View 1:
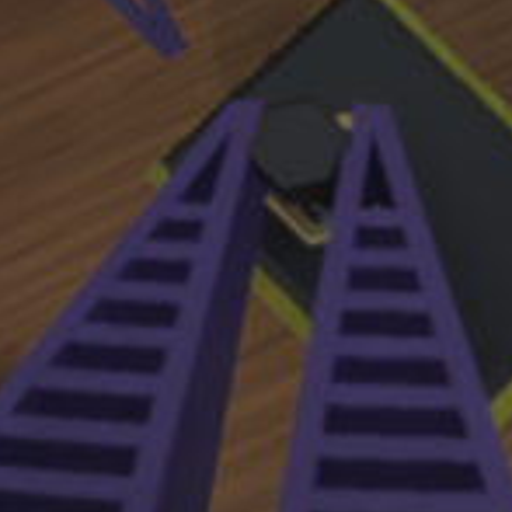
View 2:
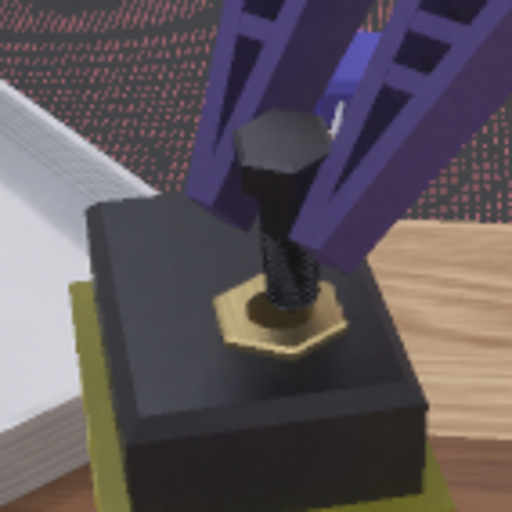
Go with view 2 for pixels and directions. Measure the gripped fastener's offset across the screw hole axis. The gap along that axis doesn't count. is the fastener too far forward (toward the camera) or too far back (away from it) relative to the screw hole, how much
too far back, 2.0 mm
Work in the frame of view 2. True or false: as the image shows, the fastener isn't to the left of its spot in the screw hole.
True
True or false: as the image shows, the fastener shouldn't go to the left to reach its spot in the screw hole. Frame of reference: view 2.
False
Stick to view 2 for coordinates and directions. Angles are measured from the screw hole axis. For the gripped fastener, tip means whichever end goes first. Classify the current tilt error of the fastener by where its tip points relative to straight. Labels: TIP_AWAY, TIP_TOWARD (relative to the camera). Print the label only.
TIP_AWAY
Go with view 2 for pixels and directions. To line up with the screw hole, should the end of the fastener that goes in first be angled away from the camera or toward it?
toward
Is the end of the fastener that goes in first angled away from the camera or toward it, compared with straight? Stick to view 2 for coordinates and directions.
away
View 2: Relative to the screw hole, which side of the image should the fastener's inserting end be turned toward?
Left
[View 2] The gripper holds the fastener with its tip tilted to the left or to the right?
The tip is tilted to the right.
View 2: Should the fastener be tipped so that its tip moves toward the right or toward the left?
Its tip should move toward the left.
